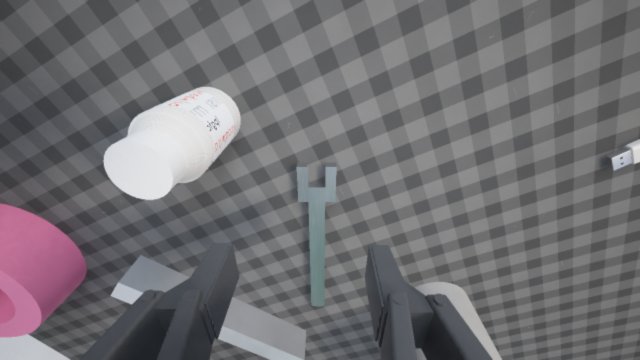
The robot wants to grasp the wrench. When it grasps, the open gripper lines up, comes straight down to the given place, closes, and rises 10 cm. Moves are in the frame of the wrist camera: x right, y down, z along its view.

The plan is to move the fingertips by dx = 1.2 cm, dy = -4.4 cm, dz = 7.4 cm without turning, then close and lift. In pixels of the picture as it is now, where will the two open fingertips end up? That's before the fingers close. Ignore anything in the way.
(282, 174) and (364, 175)

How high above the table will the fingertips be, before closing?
0.3 cm

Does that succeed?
Yes.

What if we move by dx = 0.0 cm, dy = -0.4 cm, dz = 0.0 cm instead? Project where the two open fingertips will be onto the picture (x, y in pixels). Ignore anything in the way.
(236, 252) and (366, 254)

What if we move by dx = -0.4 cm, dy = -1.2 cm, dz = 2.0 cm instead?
(239, 228) and (352, 229)
